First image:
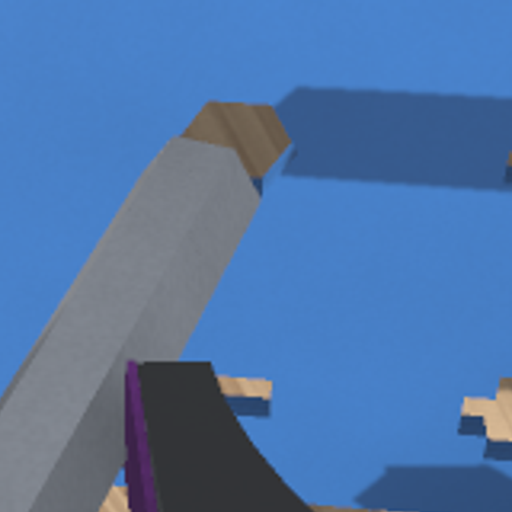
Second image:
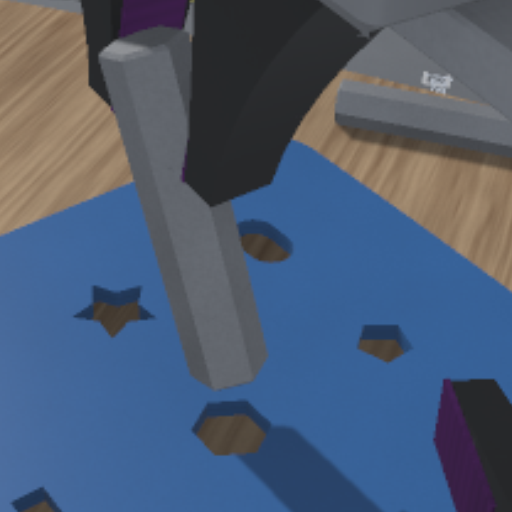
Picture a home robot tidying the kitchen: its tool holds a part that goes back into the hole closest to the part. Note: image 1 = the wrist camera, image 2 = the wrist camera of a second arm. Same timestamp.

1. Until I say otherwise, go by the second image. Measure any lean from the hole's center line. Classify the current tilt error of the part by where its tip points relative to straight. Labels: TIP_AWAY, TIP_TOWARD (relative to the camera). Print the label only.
TIP_TOWARD
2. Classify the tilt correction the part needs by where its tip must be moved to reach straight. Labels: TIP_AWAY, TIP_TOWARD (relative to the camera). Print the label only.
TIP_AWAY
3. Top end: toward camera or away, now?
away
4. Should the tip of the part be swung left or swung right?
It should be swung left.
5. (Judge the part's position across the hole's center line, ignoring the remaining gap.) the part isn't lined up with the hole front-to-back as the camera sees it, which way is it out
back, away from the camera
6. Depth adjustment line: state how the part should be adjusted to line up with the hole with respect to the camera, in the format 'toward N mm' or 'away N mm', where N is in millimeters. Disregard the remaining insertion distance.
toward 3.7 mm
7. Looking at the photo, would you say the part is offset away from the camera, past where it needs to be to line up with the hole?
Yes
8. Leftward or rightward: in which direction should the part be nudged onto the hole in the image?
Rightward
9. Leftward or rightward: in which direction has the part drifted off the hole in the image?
Leftward
